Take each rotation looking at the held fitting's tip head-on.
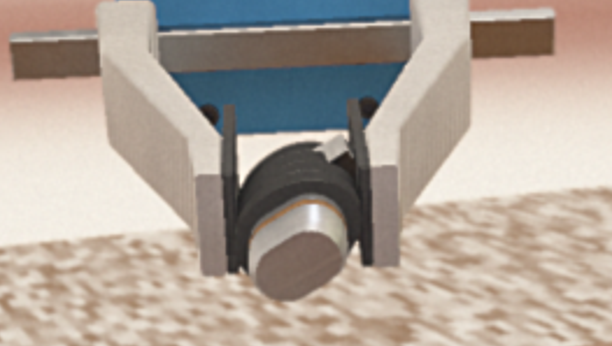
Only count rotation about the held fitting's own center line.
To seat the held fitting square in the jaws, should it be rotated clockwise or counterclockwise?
clockwise
